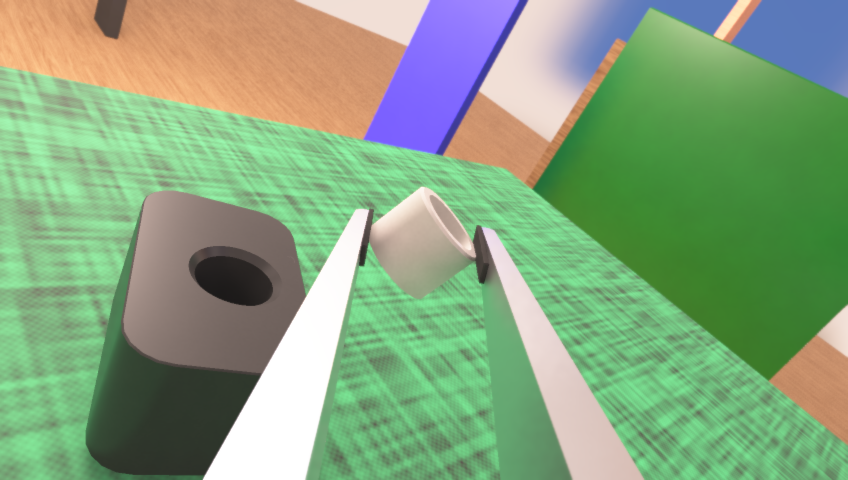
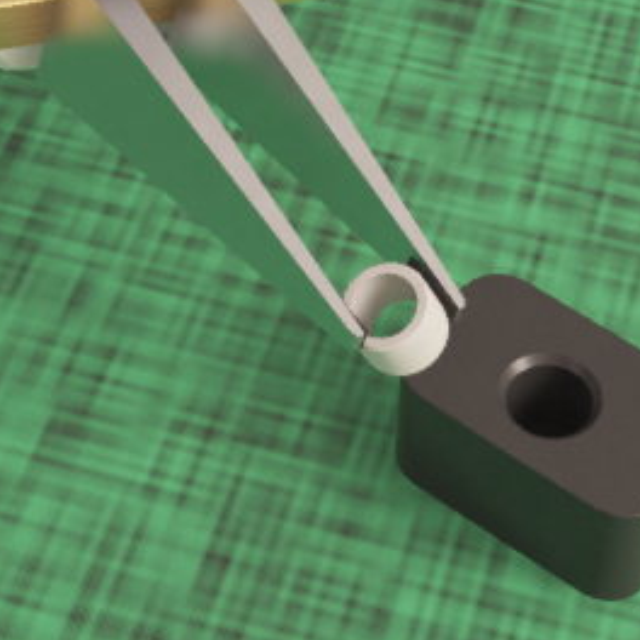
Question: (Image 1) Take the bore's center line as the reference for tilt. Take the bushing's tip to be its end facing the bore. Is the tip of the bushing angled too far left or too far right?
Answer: Too far left

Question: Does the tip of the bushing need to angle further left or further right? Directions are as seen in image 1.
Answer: Further right

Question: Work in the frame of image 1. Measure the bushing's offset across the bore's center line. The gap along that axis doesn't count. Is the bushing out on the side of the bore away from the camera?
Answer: No

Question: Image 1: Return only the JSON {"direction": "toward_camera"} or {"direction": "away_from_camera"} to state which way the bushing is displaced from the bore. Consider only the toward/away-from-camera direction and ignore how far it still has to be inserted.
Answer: {"direction": "toward_camera"}

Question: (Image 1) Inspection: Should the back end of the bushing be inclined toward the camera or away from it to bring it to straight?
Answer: The back end should be inclined 3.6° toward the camera.

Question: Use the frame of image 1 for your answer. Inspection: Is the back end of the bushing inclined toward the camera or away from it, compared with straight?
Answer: The back end is inclined 3.6° away from the camera.

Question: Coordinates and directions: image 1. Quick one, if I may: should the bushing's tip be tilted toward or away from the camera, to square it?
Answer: Away

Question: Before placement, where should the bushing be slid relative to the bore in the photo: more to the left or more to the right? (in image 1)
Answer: It should be slid more to the left.
